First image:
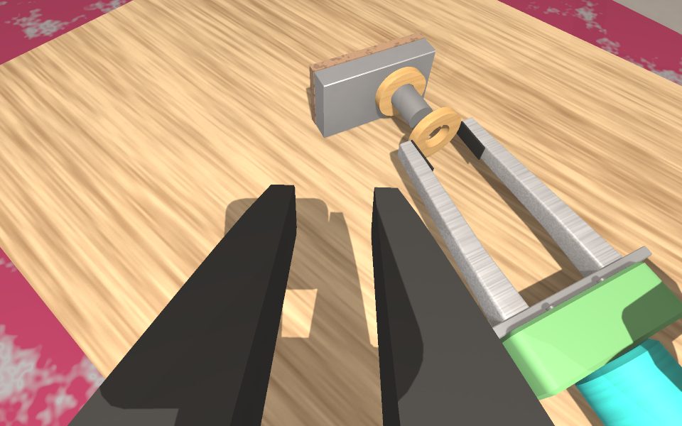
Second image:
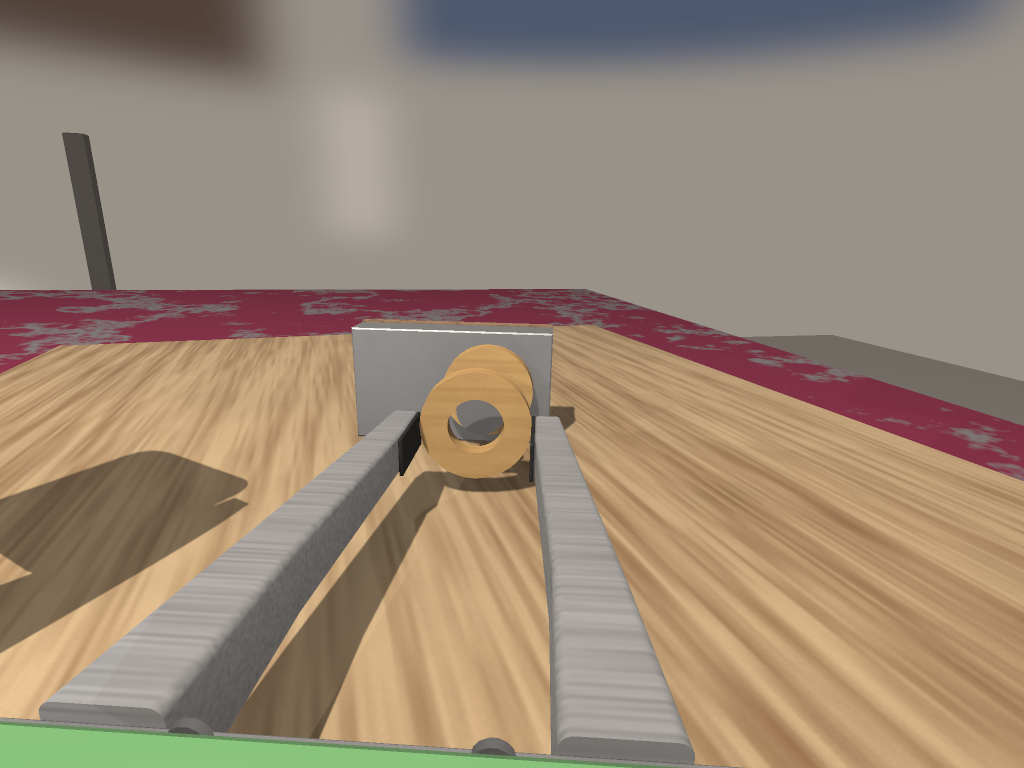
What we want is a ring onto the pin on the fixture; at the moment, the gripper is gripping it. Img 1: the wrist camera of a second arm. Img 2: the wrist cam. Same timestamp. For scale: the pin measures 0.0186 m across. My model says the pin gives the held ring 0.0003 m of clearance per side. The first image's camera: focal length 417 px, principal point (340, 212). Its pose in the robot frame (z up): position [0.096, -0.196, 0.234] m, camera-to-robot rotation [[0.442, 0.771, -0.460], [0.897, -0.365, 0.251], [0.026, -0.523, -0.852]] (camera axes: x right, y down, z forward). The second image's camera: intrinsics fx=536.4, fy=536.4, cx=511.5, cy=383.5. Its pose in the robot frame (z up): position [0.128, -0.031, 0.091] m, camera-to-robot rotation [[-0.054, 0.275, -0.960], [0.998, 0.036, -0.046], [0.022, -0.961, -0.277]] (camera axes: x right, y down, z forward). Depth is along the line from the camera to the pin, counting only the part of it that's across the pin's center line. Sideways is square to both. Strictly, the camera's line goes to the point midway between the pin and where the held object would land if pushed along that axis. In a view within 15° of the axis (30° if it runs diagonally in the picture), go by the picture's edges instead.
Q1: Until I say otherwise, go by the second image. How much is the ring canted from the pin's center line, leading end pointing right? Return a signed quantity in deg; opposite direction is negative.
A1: -3.3
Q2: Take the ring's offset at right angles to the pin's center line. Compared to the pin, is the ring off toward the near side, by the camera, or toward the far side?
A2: Toward the near side, 0.9 mm.
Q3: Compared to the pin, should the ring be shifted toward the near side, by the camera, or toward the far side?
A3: Toward the far side, 0.9 mm.
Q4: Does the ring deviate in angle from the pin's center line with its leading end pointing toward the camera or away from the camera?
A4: away
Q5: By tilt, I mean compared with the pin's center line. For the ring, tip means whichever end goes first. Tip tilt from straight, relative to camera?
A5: 1.8° away from the camera.
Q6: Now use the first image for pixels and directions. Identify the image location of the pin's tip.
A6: (421, 118)
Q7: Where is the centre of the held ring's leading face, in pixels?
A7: (431, 129)
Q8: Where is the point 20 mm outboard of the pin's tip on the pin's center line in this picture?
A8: (437, 138)
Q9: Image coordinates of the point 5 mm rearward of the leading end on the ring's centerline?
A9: (435, 134)
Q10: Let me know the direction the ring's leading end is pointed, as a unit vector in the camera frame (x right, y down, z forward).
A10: [-0.50, -0.74, 0.45]
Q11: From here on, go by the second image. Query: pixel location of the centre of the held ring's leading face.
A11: (476, 420)
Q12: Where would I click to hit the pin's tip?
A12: (480, 411)
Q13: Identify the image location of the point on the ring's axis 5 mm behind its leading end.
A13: (476, 425)
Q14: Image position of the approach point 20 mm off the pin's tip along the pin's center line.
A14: (474, 430)
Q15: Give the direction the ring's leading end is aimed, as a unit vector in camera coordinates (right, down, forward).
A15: [-0.01, -0.26, 0.96]
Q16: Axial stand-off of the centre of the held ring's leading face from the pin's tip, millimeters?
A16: 12.8 mm
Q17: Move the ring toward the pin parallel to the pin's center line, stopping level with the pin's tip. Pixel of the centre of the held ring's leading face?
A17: (480, 408)
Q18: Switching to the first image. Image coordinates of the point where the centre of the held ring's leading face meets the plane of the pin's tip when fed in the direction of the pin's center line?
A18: (421, 117)
